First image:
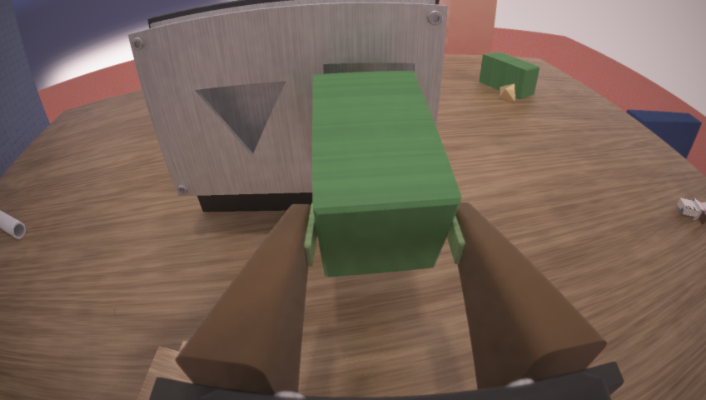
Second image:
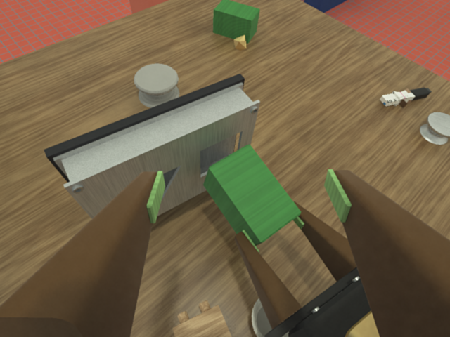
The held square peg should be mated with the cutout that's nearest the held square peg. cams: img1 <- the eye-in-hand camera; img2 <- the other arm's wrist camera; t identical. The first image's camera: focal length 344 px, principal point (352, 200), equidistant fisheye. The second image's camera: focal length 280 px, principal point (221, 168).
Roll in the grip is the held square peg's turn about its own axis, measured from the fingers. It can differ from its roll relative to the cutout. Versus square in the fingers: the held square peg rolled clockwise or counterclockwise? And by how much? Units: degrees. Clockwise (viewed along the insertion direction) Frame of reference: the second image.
Clockwise, 0.7°
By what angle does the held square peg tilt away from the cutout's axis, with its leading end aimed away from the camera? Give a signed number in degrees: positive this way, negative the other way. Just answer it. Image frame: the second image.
-12.8
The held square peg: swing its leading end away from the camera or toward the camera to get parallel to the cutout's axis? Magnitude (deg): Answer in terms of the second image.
Away, 12.8°
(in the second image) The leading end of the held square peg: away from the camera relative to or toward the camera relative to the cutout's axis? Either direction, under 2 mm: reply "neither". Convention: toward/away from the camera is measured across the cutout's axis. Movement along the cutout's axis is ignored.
Toward
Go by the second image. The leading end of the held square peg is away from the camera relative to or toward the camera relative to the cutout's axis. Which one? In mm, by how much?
Toward, 3.4 mm
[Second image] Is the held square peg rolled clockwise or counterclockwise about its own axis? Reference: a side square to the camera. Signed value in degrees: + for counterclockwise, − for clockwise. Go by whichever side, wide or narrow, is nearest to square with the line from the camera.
-21.7
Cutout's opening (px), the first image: (369, 104)
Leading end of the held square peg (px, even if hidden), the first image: (362, 109)
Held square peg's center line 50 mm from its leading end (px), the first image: (378, 201)
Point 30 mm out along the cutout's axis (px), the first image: (373, 135)
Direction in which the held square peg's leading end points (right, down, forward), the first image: [-0.08, -0.78, 0.62]
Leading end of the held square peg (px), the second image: (224, 164)
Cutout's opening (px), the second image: (220, 155)
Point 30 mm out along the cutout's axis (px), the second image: (240, 181)
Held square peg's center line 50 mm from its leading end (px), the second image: (260, 214)
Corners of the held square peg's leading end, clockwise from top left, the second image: (209, 166), (247, 144), (237, 162), (203, 182)
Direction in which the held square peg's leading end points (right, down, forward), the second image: [-0.56, -0.79, 0.22]
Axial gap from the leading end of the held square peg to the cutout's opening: 11.1 mm
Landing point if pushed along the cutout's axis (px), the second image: (217, 155)
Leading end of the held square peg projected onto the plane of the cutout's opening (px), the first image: (361, 99)
